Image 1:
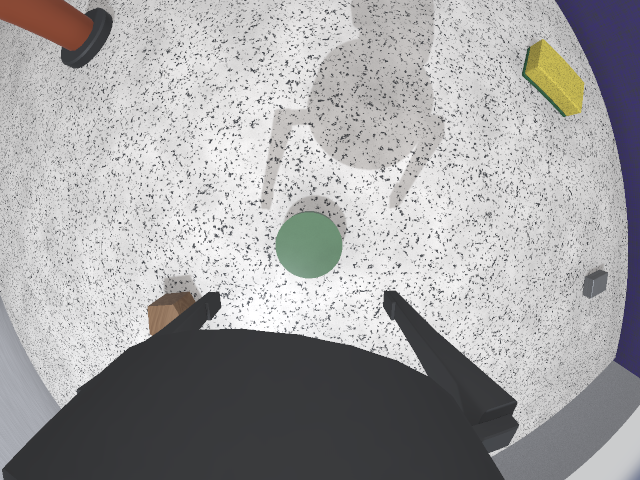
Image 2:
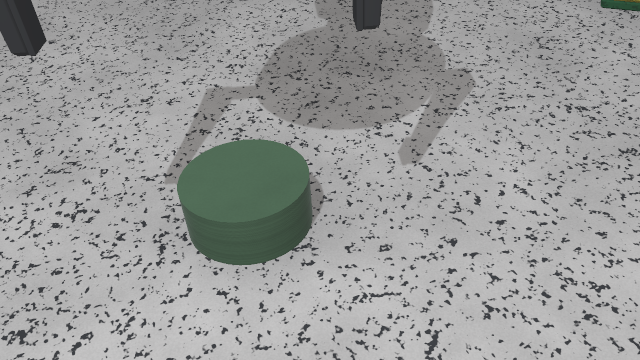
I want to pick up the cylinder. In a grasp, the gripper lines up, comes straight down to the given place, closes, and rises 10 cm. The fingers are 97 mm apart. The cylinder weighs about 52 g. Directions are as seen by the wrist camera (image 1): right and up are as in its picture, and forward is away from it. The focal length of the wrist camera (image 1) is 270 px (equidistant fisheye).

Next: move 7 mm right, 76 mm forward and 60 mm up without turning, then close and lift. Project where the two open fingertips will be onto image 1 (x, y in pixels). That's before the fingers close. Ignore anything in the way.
(258, 212) and (370, 210)

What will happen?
It slips out as the fingers close.
